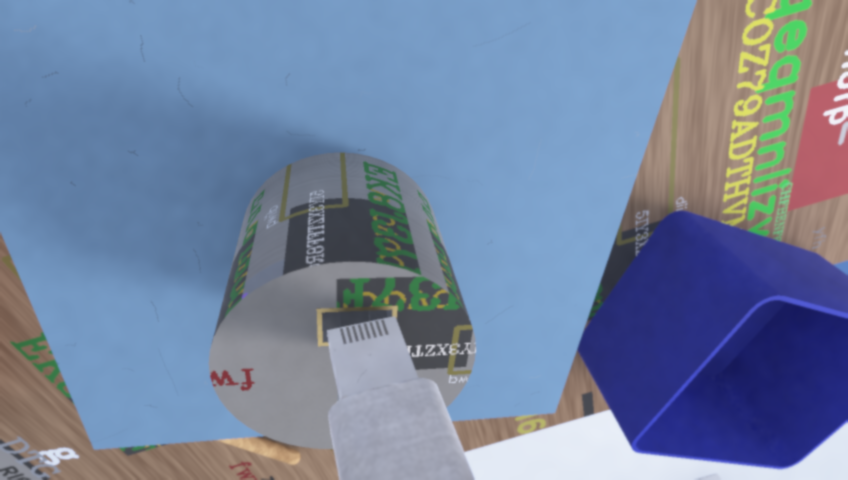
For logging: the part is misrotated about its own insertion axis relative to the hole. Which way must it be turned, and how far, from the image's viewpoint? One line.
clockwise 4 degrees

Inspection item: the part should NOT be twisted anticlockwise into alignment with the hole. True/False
True

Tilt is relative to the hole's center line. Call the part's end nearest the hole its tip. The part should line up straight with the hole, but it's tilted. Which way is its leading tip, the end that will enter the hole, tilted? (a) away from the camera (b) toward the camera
b

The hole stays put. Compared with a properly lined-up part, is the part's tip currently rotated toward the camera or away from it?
The tip is rotated 4° toward the camera.

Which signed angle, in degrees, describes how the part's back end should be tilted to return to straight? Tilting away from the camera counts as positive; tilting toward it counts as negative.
-4°

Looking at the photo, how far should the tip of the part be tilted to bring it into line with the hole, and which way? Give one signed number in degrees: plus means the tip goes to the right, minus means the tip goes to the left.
9°

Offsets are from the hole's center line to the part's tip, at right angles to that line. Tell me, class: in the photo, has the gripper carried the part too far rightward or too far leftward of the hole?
It has carried it too far rightward.

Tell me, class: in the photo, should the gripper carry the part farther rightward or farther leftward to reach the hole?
It should carry it farther leftward.

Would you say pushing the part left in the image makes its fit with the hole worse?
No
